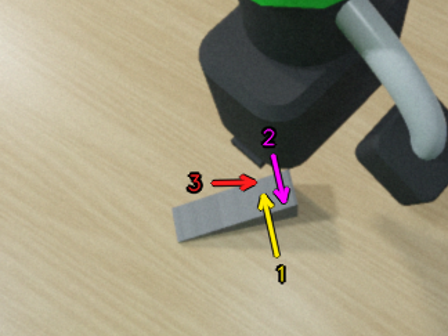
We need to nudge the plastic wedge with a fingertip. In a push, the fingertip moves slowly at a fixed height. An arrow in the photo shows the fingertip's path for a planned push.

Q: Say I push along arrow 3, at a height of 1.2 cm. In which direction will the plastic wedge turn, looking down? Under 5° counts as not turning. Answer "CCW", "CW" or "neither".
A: neither
